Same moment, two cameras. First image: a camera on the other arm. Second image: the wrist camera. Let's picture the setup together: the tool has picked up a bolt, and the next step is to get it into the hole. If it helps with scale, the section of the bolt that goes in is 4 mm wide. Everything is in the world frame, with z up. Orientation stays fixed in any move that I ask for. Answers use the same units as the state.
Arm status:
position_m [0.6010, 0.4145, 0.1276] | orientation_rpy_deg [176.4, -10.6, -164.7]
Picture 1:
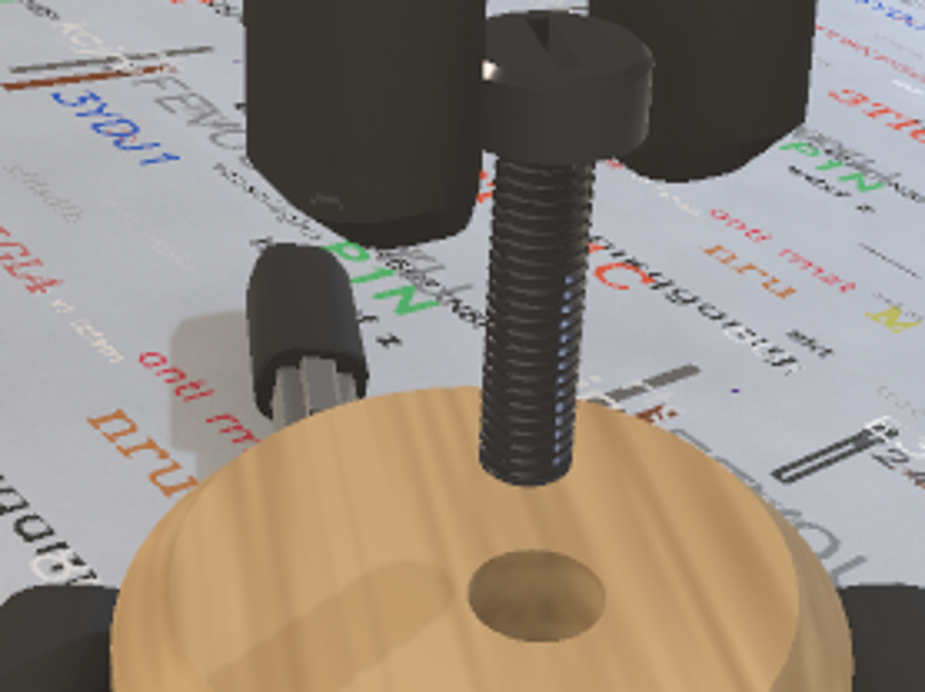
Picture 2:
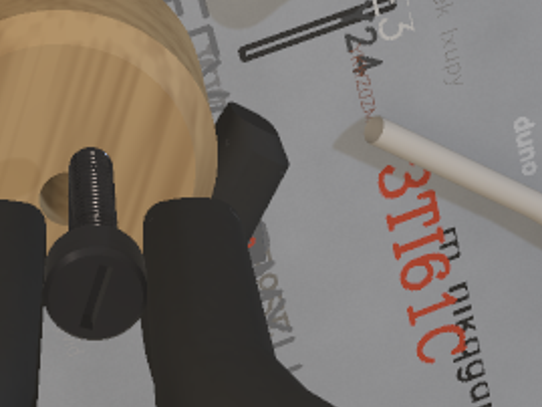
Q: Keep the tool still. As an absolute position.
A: [0.6010, 0.4145, 0.1276]
